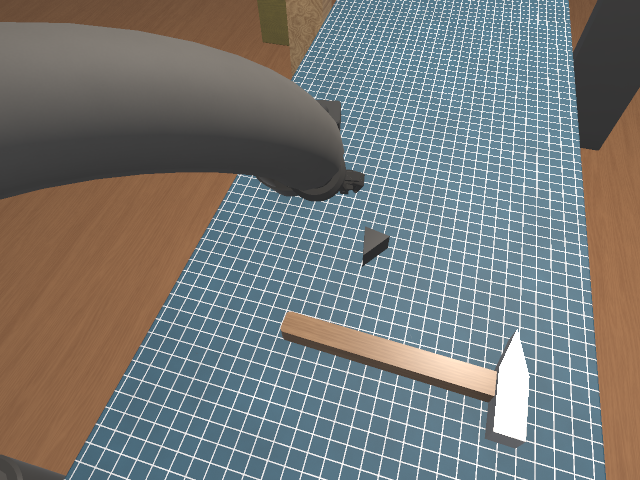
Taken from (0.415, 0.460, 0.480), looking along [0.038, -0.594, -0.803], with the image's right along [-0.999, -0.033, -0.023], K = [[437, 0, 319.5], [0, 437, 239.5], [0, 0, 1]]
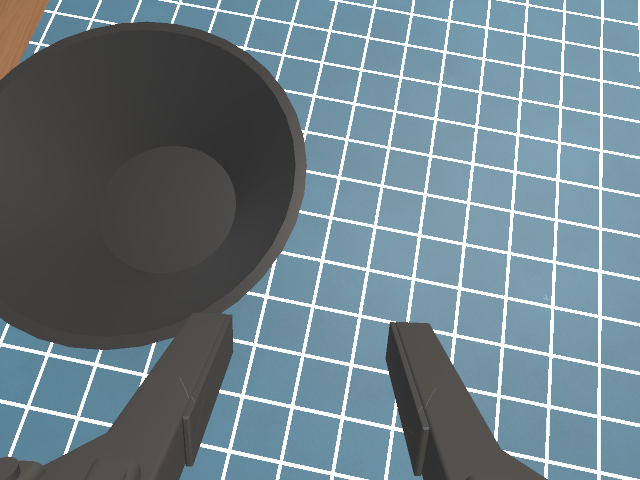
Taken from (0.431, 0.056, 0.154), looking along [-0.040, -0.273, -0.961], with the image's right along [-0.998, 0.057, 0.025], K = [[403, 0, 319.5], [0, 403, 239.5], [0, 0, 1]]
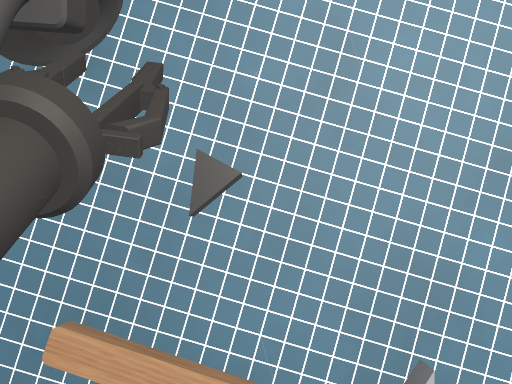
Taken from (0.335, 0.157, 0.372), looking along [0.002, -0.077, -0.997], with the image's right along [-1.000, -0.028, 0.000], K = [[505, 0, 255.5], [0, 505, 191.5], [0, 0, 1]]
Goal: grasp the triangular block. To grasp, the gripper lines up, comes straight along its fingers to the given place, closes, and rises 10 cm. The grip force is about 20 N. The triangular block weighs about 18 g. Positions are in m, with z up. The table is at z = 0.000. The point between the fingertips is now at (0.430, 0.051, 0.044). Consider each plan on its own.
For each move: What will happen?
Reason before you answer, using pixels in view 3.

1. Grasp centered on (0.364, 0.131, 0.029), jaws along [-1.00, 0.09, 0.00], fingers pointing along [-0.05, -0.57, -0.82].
Open fingertips: (184, 187) and (244, 194)
Their height above the table: 0.029 m
Way in: clear.
The fingers overlap it by 0.001 m from their tips.
They meet a corner or a slope.
That's too steep for friction to hold.
Answer: It slips out of the fingers as they lift.

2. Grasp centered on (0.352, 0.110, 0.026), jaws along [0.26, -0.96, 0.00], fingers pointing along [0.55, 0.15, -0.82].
Open fingertips: (226, 133) and (240, 190)
Their height above the table: 0.026 m
Way in: clear.
The fingers overlap it by 0.003 m from their tips.
They meet a corner or a slope.
That's too steep for friction to hold.
Answer: It slips out of the fingers as they lift.

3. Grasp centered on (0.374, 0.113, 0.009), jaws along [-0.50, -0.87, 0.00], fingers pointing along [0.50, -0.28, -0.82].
Open fingertips: (188, 192) and (218, 144)
Their height above the table: 0.009 m
Way in: a finger hits the triangular block at (204, 202).
Answer: A finger hits the triangular block on the way in.

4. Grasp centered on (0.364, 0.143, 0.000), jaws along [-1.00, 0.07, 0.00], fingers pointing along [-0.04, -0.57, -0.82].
Open fingertips: (188, 207) and (244, 212)
Their height above the table: 0.000 m
Way in: a finger hits the table at (246, 221).
Answer: A finger hits the table on the way in.

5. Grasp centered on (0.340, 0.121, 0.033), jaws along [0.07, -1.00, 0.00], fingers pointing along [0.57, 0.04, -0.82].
Open fingertips: (248, 146) and (251, 206)
Their height above the table: 0.033 m
Way in: clear.
Between the pads: nothing. They close 0.008 m short of it.
Answer: The fingers miss it, and close on air.
